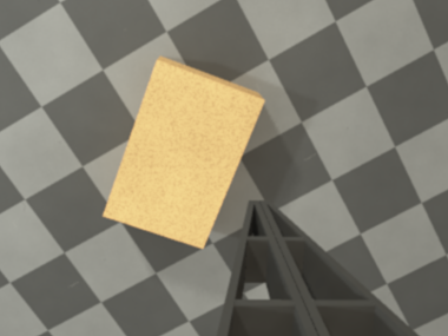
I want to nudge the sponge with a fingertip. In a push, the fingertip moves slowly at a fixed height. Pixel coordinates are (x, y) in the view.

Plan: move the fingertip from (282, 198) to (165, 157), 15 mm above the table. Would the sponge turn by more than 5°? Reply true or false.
true
